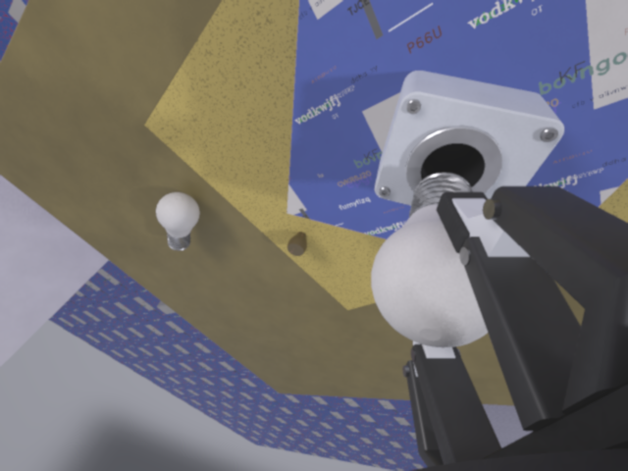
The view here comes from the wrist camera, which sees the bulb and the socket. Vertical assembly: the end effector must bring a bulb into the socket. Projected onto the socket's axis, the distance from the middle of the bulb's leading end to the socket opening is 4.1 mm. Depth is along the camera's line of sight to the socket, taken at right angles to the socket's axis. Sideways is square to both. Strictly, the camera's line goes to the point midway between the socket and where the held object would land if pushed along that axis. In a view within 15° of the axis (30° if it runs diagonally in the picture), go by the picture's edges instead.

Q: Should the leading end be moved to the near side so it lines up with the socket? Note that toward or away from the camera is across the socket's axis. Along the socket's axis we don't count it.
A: Yes
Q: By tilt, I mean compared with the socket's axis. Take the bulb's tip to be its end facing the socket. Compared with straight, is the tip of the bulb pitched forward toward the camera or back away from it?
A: The tip is pitched back away from the camera.
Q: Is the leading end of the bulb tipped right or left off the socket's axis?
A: Right
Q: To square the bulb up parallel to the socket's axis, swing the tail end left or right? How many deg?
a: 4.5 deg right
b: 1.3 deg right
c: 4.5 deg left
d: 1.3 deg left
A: a
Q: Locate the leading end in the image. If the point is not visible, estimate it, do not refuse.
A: (442, 195)
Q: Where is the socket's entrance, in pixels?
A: (451, 170)
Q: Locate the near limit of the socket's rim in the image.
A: (449, 143)
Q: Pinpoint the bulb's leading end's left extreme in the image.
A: (416, 197)
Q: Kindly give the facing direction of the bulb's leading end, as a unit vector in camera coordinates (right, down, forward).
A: [0.34, -0.65, 0.68]
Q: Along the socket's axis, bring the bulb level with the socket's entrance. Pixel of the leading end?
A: (442, 190)
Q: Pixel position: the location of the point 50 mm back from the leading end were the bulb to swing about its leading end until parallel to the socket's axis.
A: (447, 276)
